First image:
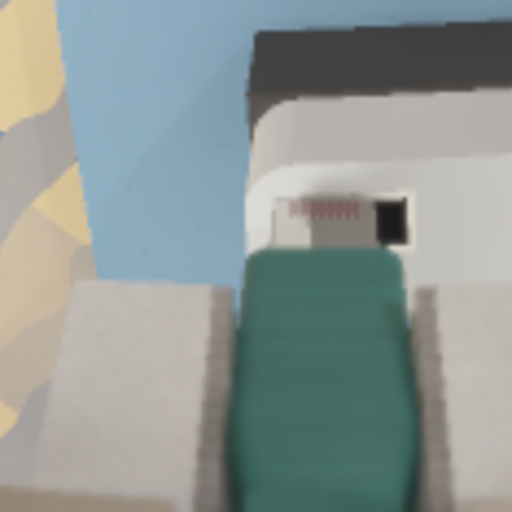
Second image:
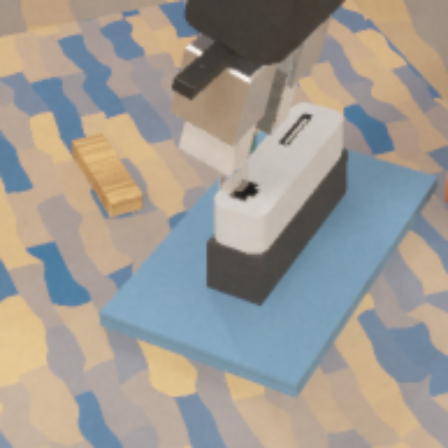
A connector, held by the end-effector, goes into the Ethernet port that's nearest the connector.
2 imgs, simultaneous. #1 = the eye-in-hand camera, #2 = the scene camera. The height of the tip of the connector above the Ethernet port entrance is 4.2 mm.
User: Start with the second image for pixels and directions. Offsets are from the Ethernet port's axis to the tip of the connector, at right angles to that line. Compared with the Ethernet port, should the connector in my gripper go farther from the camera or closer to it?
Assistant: It should go farther from the camera.

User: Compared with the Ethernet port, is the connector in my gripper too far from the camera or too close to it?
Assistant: It's too close to the camera.

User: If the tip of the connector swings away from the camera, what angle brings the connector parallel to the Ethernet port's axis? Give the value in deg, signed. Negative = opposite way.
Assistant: 0

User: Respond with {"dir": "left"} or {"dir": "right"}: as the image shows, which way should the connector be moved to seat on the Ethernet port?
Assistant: {"dir": "right"}

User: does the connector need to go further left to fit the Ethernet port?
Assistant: no

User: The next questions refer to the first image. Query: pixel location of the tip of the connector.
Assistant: (323, 222)

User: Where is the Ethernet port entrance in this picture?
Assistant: (358, 224)

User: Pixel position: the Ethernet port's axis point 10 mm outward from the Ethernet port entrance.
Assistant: (361, 271)

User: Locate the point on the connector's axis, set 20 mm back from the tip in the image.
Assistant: (323, 327)

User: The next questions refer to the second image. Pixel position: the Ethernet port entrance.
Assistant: (244, 190)

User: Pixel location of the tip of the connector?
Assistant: (232, 184)

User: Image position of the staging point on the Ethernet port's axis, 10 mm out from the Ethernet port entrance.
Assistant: (244, 169)

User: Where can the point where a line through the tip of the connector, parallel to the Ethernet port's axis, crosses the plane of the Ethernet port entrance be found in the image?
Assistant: (232, 193)

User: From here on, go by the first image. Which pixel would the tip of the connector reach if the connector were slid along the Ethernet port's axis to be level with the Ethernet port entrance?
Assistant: (323, 204)

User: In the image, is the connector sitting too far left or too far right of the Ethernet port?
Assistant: Left

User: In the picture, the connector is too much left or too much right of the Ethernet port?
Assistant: Too much left
